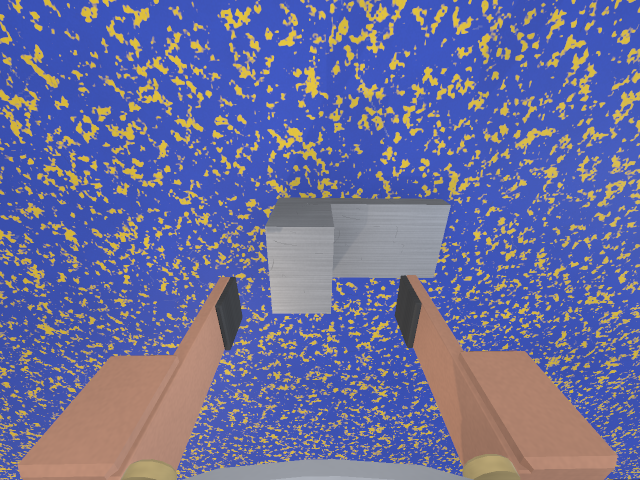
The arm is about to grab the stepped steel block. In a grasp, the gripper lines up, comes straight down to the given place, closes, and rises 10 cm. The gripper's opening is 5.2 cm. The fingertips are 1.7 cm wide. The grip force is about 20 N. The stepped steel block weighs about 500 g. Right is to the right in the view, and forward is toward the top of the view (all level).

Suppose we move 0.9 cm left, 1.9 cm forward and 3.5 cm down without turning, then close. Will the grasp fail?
No
